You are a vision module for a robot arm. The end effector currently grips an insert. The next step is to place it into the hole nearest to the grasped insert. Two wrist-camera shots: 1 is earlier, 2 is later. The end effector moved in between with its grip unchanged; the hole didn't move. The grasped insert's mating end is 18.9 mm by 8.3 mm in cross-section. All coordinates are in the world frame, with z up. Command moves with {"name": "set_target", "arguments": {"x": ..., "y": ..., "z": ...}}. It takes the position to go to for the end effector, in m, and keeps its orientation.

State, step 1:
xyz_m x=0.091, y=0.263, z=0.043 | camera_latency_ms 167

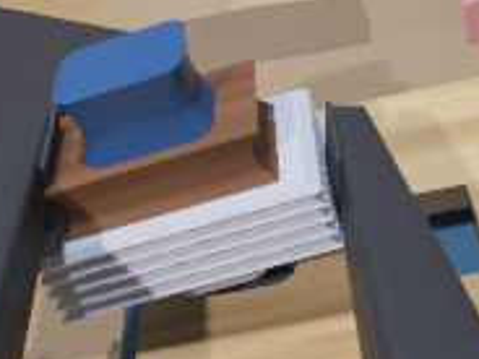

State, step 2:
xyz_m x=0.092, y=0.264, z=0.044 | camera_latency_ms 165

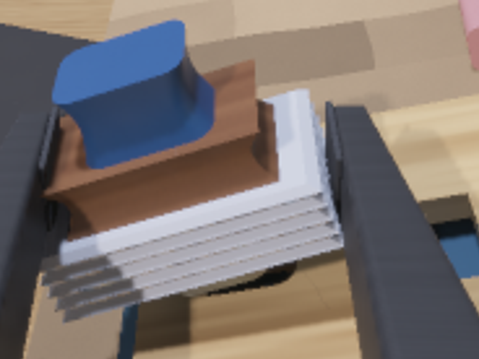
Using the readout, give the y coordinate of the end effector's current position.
0.264
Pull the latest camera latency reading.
165 ms
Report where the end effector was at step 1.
x=0.091, y=0.263, z=0.043
